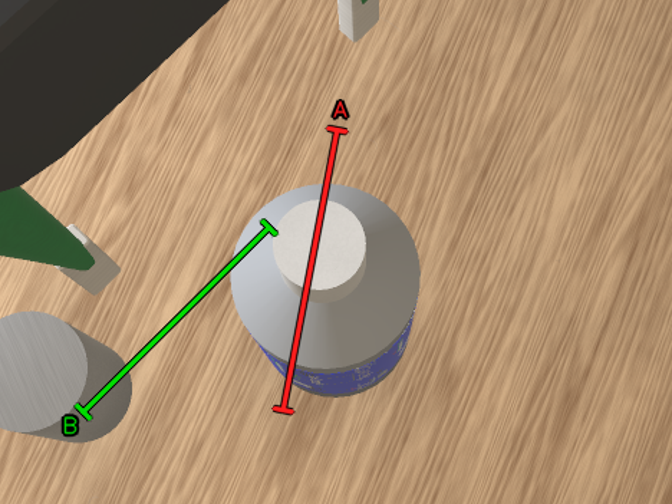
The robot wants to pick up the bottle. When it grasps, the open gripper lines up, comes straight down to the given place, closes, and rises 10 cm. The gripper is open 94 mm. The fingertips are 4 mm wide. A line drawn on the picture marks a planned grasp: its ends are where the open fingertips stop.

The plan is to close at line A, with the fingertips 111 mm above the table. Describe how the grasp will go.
It's held firmly, and lifts cleanly.
